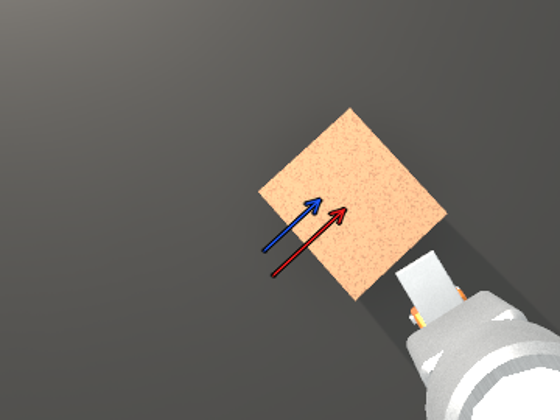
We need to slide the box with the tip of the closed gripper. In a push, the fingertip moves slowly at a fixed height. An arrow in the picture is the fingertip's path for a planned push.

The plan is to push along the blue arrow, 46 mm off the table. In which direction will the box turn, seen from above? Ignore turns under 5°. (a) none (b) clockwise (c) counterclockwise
b
